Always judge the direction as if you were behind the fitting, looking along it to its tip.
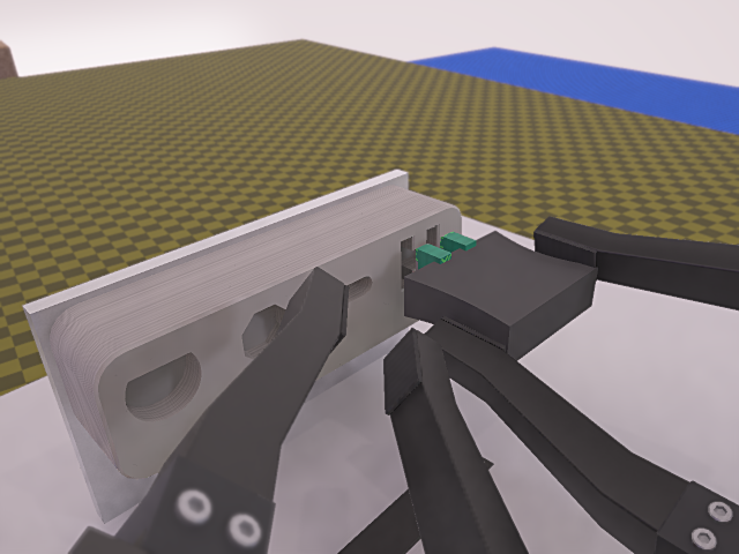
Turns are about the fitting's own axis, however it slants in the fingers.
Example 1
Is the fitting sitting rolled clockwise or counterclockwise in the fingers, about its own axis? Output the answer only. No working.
Clockwise
